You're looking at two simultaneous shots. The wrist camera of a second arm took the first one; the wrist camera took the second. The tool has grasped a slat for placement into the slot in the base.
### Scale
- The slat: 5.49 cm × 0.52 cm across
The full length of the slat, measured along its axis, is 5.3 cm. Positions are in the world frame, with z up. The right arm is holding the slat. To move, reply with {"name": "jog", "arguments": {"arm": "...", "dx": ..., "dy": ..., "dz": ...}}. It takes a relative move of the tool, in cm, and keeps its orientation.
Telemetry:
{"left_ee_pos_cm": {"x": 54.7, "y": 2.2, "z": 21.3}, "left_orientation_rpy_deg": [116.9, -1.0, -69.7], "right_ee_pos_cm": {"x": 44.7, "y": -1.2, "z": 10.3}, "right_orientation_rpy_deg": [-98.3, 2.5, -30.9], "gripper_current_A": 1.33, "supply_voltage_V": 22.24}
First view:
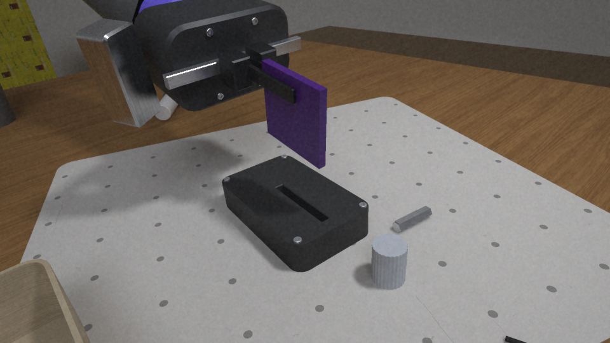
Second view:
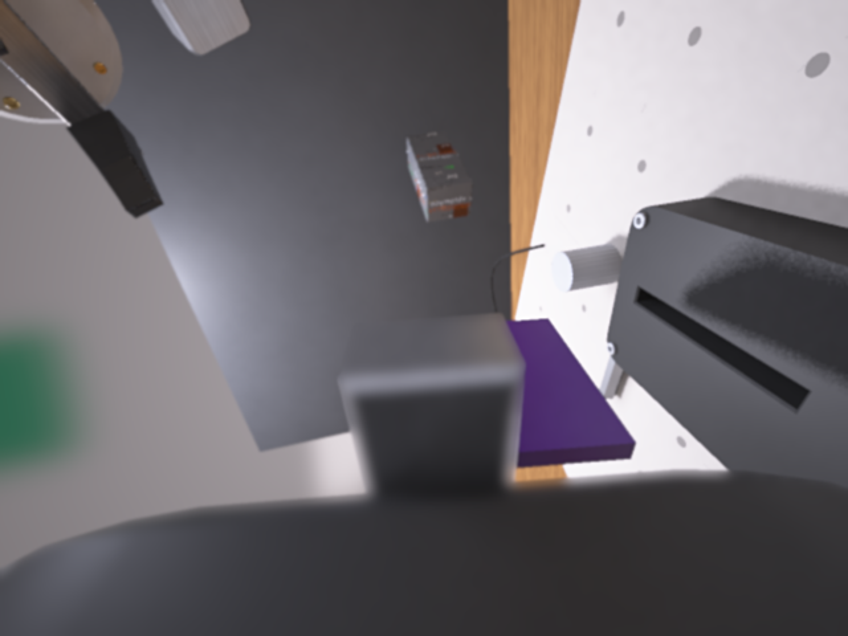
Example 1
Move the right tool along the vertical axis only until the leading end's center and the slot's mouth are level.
{"name": "jog", "arguments": {"arm": "right", "dx": 0.0, "dy": 0.0, "dz": -4.0}}
